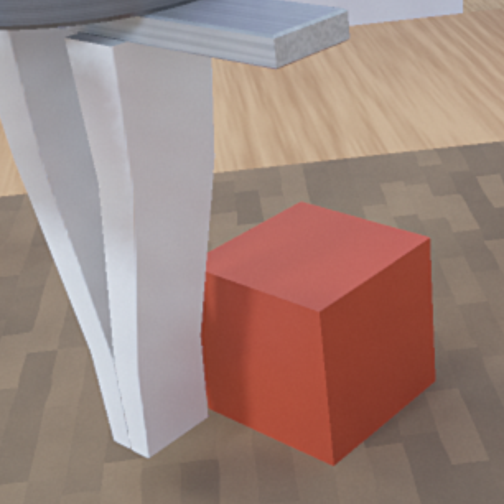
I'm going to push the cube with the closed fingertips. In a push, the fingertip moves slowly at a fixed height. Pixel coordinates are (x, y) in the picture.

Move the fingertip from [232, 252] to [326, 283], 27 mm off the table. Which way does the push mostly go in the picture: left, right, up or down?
right

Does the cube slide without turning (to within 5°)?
No
